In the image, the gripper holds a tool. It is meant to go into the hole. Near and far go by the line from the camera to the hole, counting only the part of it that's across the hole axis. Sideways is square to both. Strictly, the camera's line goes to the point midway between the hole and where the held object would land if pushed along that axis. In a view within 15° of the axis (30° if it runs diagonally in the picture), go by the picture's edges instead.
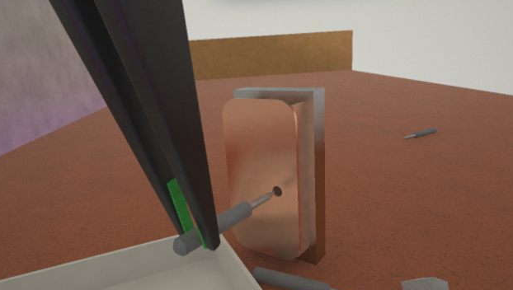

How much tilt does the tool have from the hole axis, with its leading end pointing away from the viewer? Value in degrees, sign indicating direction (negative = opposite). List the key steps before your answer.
If it were straight, the tool would be seen about 39° from end-on
It's seen about 43° from end-on
Its back end leans 43 - 39 = 4° away from the viewer, so its leading end points toward the viewer
Answer: -4
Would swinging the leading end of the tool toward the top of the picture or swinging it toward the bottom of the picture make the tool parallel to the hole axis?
Up
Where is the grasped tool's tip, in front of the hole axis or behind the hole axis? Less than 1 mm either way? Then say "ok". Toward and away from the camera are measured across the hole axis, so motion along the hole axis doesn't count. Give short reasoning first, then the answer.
Leading end at (274, 192), hole at (277, 191)
Gap along the axis ≈ 4.6 mm
Pushed straight in, it lands at (278, 189)
Its miss has a component of 2.5 px toward the viewer
Scale that way ≈ 1.32 px/mm
Offset = 2.5 / 1.32 = 1.9 mm
Answer: In front
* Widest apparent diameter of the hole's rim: 11 px
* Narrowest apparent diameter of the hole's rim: 9 px
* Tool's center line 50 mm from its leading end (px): (212, 228)
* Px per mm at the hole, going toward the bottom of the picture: 1.7
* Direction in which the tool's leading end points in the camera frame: [0.62, -0.27, 0.74]
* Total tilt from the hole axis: 4°
